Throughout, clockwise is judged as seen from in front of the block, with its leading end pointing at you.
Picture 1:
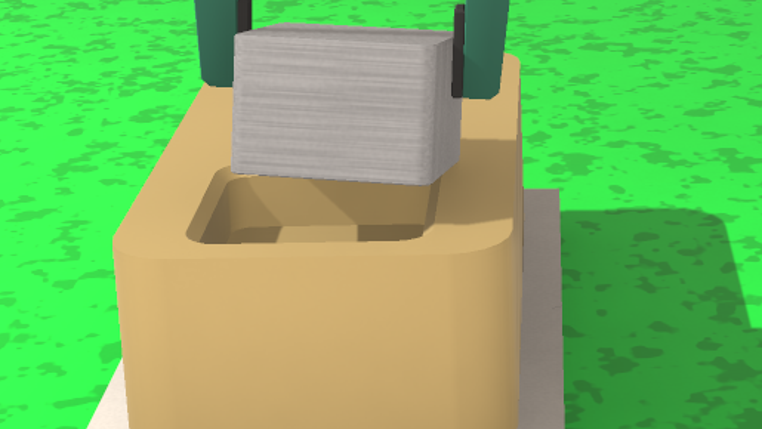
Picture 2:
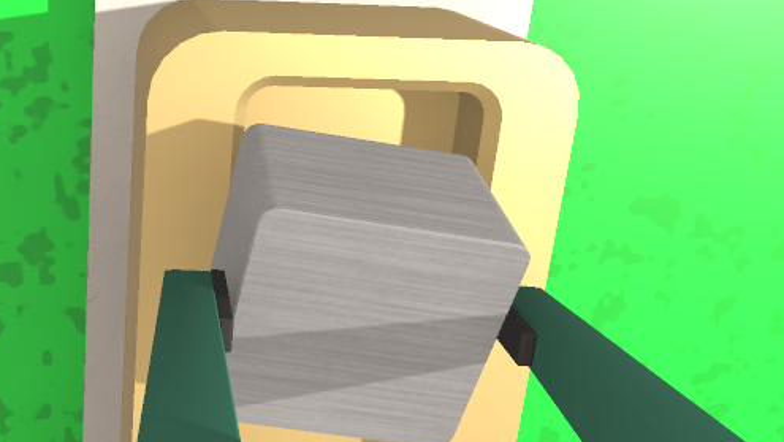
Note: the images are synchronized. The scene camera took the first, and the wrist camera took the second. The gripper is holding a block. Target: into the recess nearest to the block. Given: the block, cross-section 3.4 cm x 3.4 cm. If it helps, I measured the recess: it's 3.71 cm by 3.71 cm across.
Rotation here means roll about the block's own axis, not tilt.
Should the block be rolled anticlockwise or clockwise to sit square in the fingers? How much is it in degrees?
7° clockwise
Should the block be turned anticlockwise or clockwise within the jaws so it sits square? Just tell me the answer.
clockwise
